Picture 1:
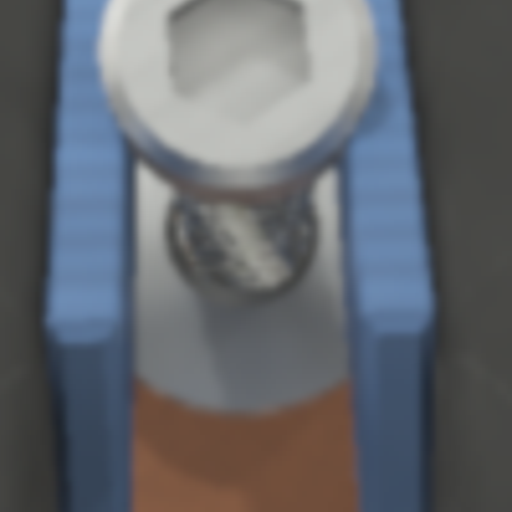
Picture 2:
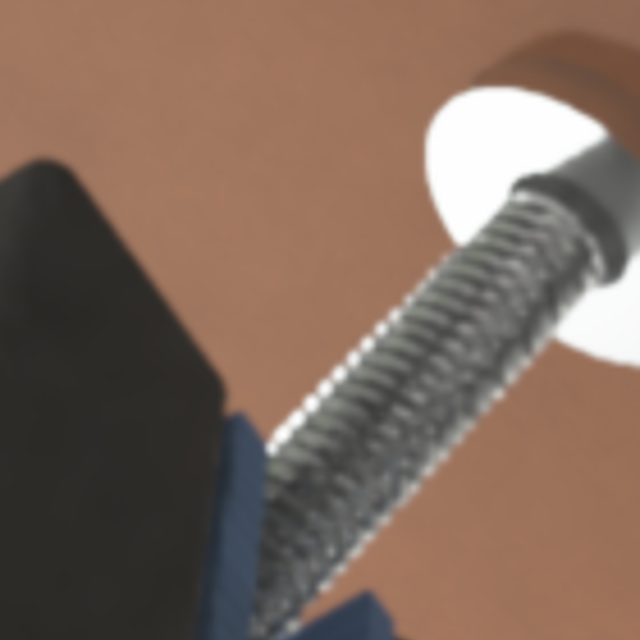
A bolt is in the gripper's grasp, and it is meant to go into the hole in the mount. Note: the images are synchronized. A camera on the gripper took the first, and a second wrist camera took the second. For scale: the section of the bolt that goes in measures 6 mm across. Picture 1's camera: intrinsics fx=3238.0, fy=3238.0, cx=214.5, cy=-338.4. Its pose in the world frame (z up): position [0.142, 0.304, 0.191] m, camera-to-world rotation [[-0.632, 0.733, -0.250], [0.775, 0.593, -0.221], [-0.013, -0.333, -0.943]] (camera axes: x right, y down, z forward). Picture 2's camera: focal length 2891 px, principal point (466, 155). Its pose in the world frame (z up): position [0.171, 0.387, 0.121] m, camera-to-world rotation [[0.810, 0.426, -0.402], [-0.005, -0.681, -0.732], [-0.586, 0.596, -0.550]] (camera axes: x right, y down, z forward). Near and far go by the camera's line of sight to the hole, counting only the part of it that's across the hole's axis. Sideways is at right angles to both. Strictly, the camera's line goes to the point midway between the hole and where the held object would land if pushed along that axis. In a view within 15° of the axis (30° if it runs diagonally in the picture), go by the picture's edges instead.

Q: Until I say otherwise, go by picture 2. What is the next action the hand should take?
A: It's lined up and straight, so guide it straight in.
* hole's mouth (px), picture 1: (242, 228)
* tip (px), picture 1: (246, 224)
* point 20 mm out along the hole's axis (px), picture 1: (239, 140)
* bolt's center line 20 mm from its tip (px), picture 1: (242, 133)
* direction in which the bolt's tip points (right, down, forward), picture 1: [0.02, 0.34, 0.94]
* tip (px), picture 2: (552, 241)
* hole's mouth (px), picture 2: (567, 230)
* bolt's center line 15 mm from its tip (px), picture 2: (350, 458)
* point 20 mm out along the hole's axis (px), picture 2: (294, 523)
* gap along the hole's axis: 1.0 mm
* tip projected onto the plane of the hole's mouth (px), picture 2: (564, 227)
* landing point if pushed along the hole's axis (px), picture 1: (246, 228)
